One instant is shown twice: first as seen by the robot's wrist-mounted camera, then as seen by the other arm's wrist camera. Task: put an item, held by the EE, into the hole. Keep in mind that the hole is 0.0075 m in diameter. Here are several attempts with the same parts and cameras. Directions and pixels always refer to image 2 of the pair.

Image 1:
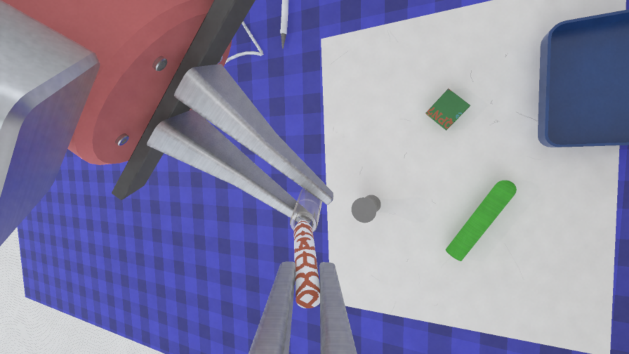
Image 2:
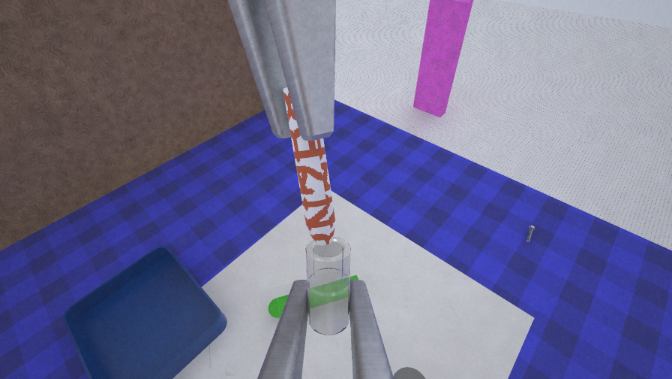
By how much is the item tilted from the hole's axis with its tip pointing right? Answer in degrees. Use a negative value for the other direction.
7.7
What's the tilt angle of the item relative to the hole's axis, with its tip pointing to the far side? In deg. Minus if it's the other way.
-9.3
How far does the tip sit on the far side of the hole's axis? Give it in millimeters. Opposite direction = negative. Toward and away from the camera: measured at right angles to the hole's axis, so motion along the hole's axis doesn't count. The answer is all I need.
-0.7
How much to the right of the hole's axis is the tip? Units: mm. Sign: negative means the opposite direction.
-1.1
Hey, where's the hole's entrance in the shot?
(328, 247)
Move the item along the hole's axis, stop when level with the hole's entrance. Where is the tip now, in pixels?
(324, 248)
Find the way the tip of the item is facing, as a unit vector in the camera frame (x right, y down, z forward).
[0.14, 0.97, 0.21]

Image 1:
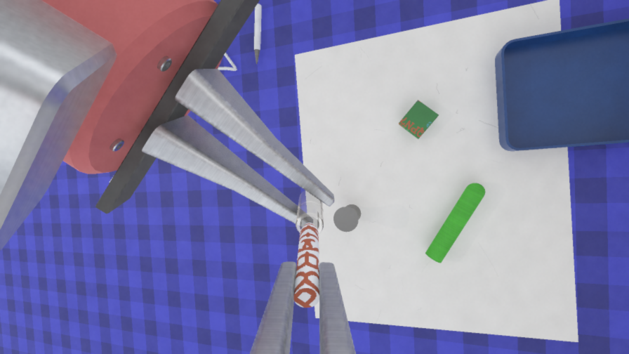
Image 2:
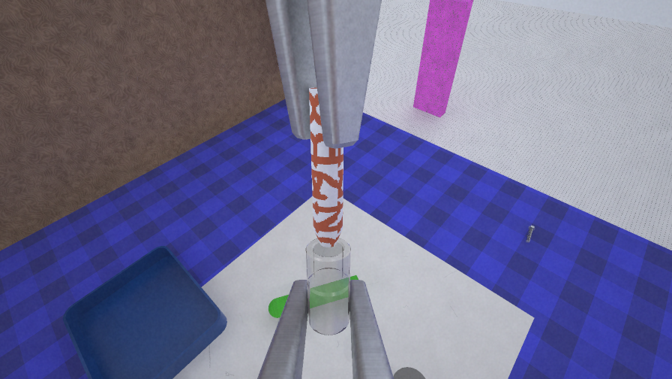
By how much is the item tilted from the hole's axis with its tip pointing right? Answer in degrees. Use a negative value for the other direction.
0.0
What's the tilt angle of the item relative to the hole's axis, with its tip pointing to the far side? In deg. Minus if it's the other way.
0.0
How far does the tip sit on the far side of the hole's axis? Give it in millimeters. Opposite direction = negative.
0.0
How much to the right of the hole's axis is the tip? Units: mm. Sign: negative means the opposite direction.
0.0
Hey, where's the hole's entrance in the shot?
(328, 247)
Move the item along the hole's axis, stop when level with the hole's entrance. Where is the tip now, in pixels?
(328, 247)
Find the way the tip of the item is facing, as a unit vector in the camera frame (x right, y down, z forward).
[0.00, 0.93, 0.36]

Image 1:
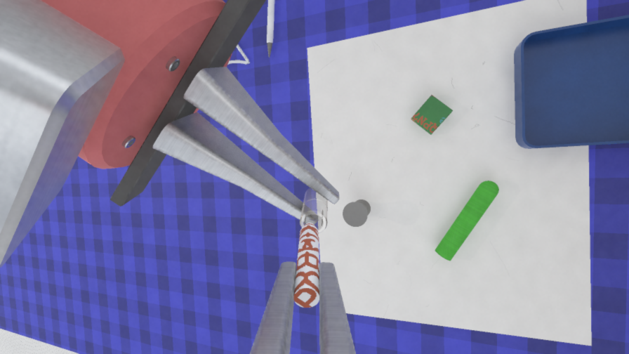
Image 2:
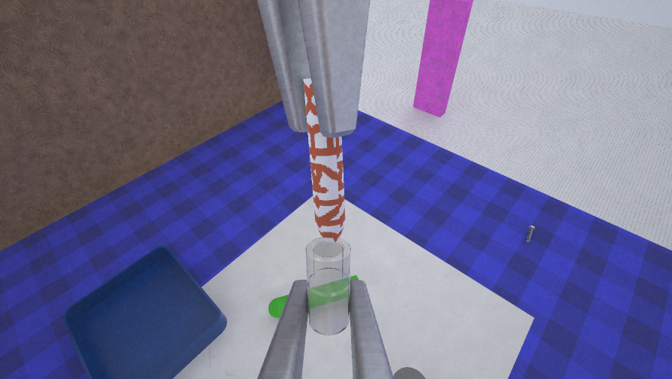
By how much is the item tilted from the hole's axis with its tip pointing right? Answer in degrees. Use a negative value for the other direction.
2.9
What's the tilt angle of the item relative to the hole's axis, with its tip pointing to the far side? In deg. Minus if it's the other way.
-1.2
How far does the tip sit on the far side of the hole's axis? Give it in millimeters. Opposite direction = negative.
-1.1
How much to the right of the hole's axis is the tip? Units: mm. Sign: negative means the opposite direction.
0.8
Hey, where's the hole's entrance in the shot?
(328, 247)
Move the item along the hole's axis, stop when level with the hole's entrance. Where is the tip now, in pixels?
(331, 249)
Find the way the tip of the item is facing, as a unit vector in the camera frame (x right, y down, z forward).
[0.05, 0.94, 0.34]

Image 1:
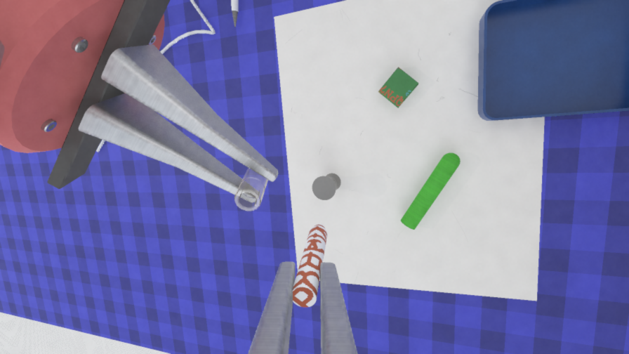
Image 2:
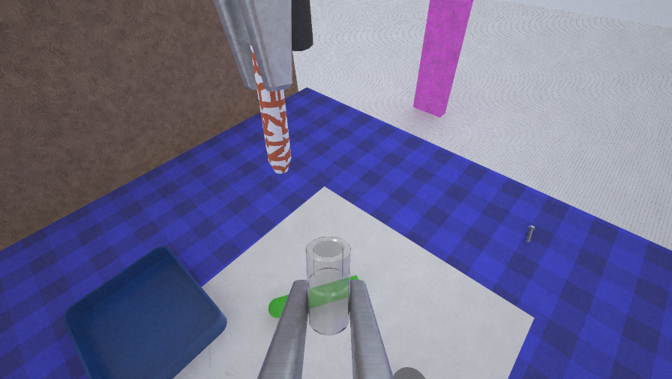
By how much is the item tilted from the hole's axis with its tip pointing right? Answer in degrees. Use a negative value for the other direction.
2.5
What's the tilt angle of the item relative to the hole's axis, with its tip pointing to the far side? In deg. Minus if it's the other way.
10.6
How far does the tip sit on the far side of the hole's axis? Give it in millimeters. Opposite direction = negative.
28.4
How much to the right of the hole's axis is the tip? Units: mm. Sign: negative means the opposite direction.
-12.0
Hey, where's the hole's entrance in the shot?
(328, 247)
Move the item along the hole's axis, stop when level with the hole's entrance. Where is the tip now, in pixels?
(283, 203)
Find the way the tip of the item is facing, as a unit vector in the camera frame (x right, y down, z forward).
[0.02, 0.85, 0.53]
